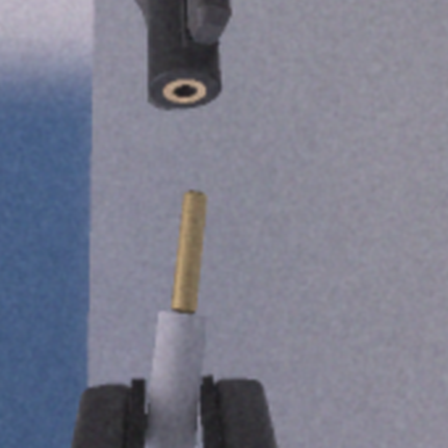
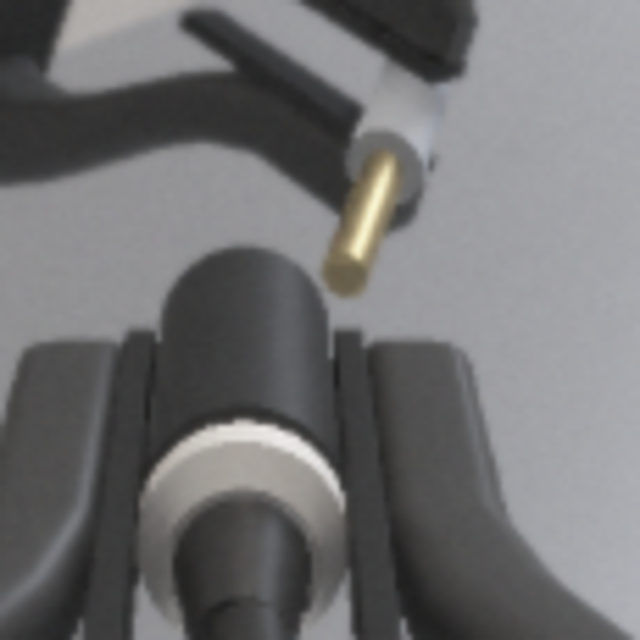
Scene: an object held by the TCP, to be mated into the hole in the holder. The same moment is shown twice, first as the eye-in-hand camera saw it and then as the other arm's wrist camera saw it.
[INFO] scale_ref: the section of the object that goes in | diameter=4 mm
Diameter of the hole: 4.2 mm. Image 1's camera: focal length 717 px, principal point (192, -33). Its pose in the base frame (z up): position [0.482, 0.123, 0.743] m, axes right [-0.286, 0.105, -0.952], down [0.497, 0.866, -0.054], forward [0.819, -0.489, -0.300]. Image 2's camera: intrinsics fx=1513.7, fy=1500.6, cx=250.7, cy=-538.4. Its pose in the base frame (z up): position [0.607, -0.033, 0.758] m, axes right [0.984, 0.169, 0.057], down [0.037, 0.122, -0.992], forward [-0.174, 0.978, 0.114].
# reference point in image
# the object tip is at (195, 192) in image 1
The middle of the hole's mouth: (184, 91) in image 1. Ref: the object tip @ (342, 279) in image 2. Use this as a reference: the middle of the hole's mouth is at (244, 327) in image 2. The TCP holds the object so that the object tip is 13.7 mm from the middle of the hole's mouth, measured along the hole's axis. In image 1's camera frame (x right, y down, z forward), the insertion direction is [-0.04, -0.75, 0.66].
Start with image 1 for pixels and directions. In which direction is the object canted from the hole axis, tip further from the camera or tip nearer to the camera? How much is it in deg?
14° nearer
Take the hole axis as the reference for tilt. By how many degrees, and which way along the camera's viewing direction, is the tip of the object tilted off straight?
14° toward the camera
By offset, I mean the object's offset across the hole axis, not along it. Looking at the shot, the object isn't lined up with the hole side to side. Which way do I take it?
Left
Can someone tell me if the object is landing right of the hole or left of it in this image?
It's landing right of it.
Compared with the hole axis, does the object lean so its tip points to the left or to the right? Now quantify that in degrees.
9° right
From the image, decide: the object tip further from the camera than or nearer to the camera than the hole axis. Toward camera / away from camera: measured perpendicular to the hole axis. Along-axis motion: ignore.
further
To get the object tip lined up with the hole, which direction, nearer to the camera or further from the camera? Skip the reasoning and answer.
nearer
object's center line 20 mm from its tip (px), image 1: (181, 328)
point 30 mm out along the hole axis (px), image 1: (192, 278)
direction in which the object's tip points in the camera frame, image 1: [0.11, -0.89, 0.45]
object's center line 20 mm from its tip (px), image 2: (388, 156)
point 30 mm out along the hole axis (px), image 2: (245, 142)
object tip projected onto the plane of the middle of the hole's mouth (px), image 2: (353, 381)
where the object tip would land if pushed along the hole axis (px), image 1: (192, 117)
